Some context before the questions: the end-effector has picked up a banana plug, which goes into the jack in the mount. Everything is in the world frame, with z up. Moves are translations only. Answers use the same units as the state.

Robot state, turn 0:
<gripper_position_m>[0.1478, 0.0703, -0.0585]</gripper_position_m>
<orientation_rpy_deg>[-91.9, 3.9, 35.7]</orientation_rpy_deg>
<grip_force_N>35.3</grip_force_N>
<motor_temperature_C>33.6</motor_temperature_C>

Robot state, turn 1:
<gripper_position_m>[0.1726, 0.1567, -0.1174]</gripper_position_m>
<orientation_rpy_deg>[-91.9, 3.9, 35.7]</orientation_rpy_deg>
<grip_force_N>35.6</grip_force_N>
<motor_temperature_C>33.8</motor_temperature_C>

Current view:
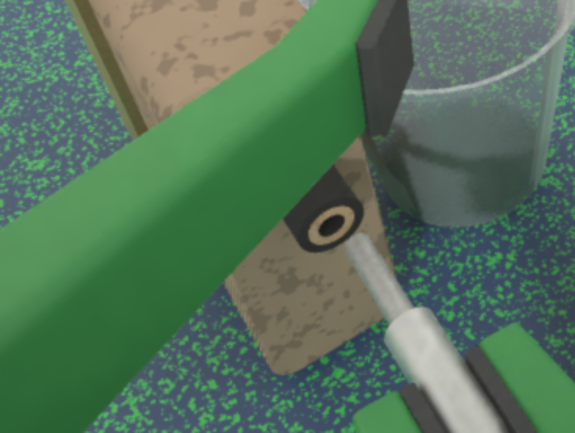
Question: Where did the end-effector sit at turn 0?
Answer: [0.1478, 0.0703, -0.0585]

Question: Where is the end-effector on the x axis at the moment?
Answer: 0.1726
